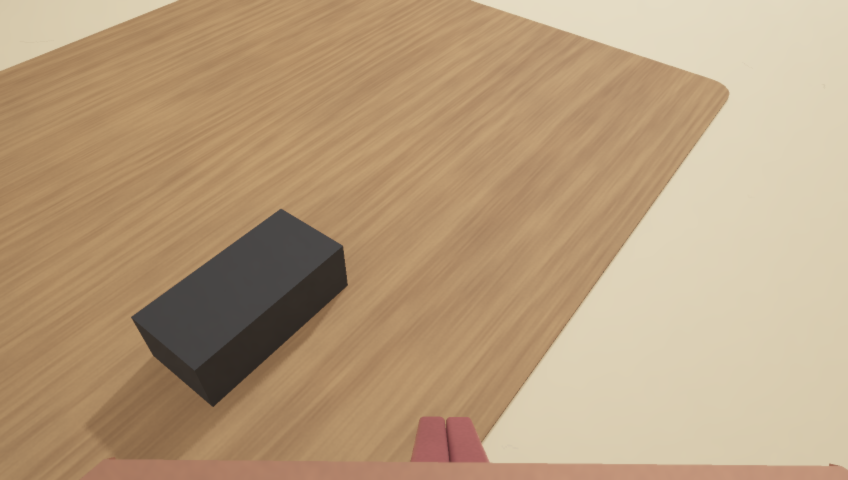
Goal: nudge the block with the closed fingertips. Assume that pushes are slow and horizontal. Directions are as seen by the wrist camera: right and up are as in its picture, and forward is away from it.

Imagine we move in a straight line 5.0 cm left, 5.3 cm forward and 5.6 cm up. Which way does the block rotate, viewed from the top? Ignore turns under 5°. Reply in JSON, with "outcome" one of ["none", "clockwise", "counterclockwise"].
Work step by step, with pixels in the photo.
The push goes from (445, 442) to (285, 214).
In the photo, it goes mostly up.
The center of mass is at (249, 299). Projected to the push's height, it's at (246, 290).
The push's line passes right of the center of mass.
Pushing up, right of the center of mass, turns it counterclockwise.
Answer: {"outcome": "counterclockwise"}

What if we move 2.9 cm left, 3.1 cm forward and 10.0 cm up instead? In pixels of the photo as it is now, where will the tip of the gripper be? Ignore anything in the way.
(341, 55)

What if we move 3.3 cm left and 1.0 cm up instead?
(302, 401)

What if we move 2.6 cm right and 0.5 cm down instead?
(554, 462)

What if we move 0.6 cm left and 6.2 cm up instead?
(419, 176)
